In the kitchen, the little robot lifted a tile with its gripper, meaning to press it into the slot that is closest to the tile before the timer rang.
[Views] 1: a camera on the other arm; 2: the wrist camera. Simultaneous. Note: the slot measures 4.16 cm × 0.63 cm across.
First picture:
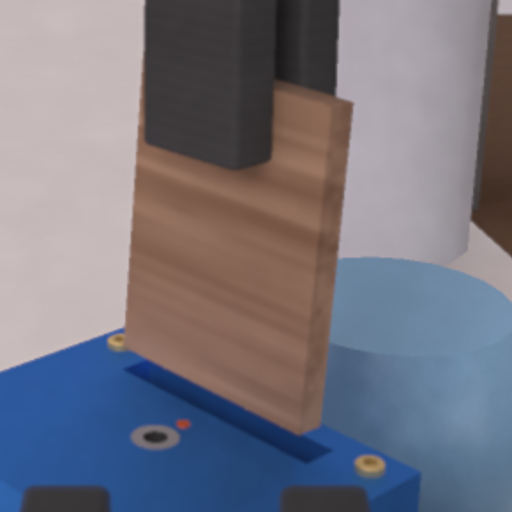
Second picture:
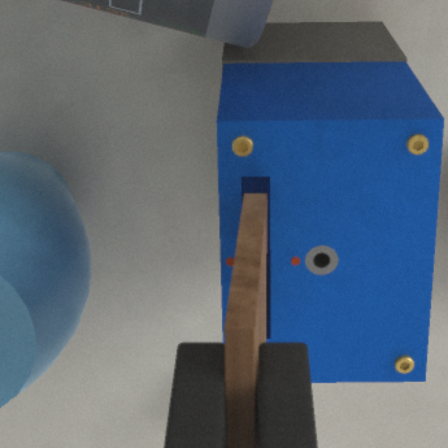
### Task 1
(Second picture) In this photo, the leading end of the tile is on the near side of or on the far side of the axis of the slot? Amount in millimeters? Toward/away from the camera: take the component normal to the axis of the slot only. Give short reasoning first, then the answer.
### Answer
The second picture: leading end at (255, 275), slot at (256, 261)
The first picture: leading end at (216, 385), slot at (222, 407)
Let g be the gap along the axis, d the offset away from the second picture's camera, and s the offset to the right in the second picture
s ≈ -0.3 mm
In the second picture it looks 3.1 mm out along the axis: 0.48 g + 0.88 d = 3.1
In the first picture it looks 3.5 mm out along the axis: 0.89 g + 0.32 d - 0.34 s = 3.5
Solving: g = 3.2 mm, d = 1.8 mm
Answer: 1.8 mm to the far side
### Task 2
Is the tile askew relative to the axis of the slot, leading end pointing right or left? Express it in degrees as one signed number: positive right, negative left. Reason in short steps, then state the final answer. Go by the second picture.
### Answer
Leading end at (255, 275)
50 mm back along its center line: (240, 425)
If it were straight, that would be at (256, 424)
The difference has a component of 15.8 px left
At about 5.96 px/mm, that's 15.8 / 5.96 = 2.7 mm
Its rear end leans asin(2.7 / 50) = 3° that way, so its leading end points right
Answer: 3
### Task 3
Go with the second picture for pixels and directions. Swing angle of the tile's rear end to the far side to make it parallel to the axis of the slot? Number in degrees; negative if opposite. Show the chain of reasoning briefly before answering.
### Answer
If it were straight, the tile would be seen about 30° from end-on
It's seen about 30° from end-on
Its rear end leans 30 - 30 = 0°
Answer: 0
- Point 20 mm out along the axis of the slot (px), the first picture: (228, 292)
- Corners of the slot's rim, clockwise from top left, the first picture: (121, 369), (149, 358), (333, 450), (306, 464)
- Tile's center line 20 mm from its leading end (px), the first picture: (226, 268)
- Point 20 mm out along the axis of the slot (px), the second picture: (257, 308)
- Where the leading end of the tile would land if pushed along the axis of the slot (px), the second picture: (255, 268)
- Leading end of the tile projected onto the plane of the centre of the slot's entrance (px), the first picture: (215, 403)
